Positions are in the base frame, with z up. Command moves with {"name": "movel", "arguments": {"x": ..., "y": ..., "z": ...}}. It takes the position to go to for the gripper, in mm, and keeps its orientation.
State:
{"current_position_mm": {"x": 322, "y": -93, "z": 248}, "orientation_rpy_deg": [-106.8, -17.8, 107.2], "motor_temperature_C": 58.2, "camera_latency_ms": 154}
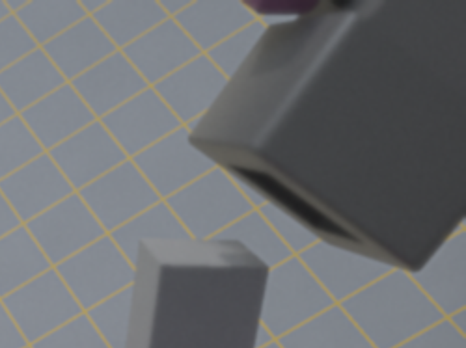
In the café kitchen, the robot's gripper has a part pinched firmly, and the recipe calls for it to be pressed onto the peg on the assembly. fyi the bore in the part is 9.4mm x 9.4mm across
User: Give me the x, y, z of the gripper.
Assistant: {"x": 322, "y": -93, "z": 248}
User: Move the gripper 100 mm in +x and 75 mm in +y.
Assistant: {"name": "movel", "arguments": {"x": 422, "y": -18, "z": 248}}
